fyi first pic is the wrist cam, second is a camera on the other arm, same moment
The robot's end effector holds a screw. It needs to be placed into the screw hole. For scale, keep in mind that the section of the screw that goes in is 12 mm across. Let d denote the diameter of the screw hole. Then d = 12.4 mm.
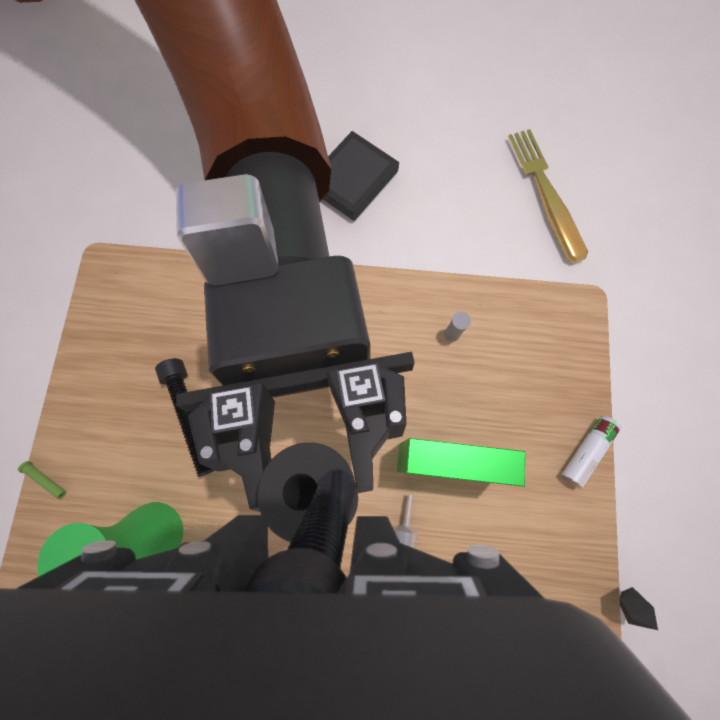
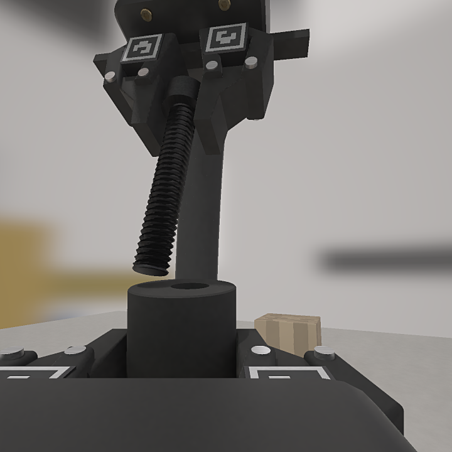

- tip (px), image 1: [337, 485]
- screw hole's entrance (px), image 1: [300, 491]
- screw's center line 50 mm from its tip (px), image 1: [315, 552]
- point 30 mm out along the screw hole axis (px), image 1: [284, 484]
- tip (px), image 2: [150, 272]
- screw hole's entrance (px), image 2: [190, 285]
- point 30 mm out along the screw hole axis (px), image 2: [190, 193]
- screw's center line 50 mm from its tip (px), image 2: [176, 148]
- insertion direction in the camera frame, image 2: [0.00, 1.00, -0.04]
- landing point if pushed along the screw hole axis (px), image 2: [150, 285]
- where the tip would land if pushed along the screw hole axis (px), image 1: [338, 486]
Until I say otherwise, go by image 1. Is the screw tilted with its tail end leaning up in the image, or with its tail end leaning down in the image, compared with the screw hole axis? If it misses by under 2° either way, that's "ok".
down
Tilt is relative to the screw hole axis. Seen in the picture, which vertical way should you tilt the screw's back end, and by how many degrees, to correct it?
Up, 20.6°
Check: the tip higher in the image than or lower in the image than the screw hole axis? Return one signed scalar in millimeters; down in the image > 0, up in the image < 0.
-1.6
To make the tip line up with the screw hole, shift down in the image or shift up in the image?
down
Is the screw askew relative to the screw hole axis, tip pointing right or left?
right
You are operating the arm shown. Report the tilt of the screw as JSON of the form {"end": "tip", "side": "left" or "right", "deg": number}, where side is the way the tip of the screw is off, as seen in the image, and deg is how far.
{"end": "tip", "side": "right", "deg": 1.8}
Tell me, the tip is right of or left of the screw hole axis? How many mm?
right, 13.1 mm
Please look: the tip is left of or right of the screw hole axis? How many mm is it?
right, 13.1 mm
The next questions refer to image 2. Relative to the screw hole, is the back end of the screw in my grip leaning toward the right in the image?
Yes
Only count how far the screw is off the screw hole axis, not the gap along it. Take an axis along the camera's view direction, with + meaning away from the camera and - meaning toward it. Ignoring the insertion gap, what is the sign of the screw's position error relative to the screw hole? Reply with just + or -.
+
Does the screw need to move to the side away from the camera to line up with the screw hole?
No
